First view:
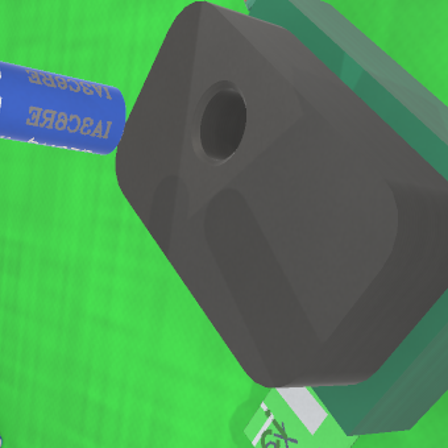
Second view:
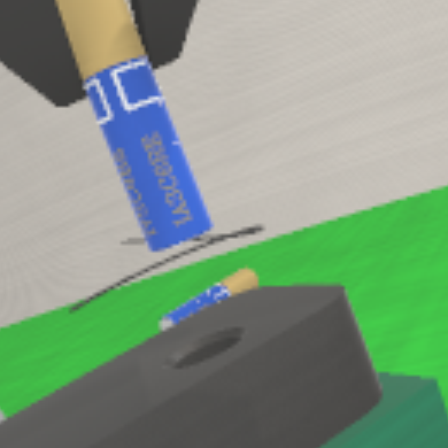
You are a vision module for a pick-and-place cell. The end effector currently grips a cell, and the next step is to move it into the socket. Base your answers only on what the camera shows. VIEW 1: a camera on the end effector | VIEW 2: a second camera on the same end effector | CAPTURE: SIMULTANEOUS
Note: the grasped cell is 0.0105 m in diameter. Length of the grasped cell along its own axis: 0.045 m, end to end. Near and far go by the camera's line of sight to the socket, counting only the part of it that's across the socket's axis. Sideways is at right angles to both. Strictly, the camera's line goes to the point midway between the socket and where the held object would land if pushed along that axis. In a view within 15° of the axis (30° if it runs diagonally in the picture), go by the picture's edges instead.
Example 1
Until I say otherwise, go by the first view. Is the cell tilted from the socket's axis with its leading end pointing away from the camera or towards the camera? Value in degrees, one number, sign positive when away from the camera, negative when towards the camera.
-1
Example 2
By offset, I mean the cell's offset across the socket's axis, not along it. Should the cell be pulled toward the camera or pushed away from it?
pulled
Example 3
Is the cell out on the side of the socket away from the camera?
Yes
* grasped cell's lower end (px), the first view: (109, 121)
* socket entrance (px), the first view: (217, 123)
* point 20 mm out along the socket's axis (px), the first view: (116, 101)
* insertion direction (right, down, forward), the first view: [0.80, -0.04, 0.60]
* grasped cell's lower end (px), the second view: (182, 240)
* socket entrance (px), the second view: (204, 347)
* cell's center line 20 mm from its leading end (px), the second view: (134, 120)
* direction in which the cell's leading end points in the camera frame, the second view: [0.35, 0.90, 0.27]
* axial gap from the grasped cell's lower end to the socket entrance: 14.9 mm
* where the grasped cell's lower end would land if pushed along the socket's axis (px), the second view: (219, 327)
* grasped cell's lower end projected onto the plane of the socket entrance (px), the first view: (181, 135)
